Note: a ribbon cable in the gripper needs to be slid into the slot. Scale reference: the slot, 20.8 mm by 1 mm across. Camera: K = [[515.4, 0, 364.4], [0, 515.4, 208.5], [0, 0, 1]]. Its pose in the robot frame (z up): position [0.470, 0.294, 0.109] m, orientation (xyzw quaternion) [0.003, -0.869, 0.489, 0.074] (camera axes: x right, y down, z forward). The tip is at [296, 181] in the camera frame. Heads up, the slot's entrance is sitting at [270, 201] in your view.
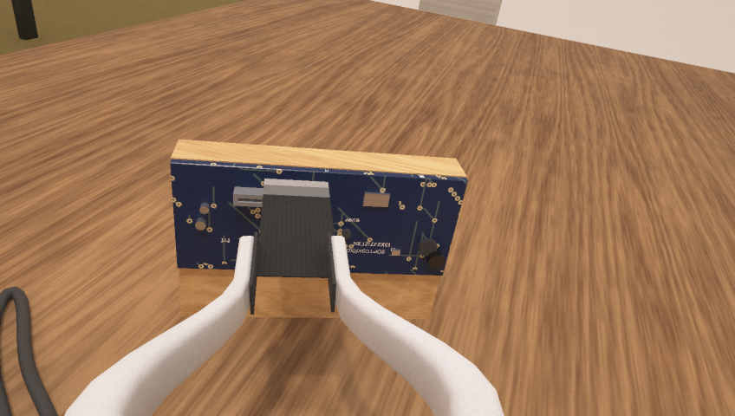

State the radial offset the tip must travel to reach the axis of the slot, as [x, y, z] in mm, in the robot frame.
[8.1, 0.4, -9.9]
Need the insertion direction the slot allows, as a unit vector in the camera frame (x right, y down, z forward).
[-0.12, -0.53, 0.84]
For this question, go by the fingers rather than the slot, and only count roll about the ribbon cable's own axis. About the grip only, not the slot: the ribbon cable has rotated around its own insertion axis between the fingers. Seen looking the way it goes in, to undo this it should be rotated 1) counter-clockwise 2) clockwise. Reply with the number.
1
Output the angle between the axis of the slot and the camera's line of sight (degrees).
31°
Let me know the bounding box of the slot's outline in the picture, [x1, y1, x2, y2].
[238, 198, 301, 204]
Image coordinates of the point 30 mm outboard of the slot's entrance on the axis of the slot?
[266, 255]
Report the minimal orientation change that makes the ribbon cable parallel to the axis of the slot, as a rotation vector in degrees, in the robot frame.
[0, 0, 0]
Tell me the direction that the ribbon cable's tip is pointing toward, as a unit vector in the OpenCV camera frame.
[-0.12, -0.53, 0.84]
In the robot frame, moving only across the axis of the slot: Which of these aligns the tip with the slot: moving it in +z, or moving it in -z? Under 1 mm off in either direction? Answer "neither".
-z
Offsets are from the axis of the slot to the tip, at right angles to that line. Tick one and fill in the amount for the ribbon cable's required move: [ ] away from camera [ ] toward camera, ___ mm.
Away from camera, 10 mm
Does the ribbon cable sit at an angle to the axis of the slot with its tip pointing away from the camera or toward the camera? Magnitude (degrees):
0°
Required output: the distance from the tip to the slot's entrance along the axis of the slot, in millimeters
2 mm
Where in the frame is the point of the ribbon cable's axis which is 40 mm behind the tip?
[297, 255]
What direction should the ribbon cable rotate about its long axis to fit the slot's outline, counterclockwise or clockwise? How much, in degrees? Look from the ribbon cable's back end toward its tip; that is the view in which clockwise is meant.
0°
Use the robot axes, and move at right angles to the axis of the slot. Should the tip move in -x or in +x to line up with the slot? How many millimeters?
+x, 8 mm
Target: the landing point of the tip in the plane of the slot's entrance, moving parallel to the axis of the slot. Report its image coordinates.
[296, 177]
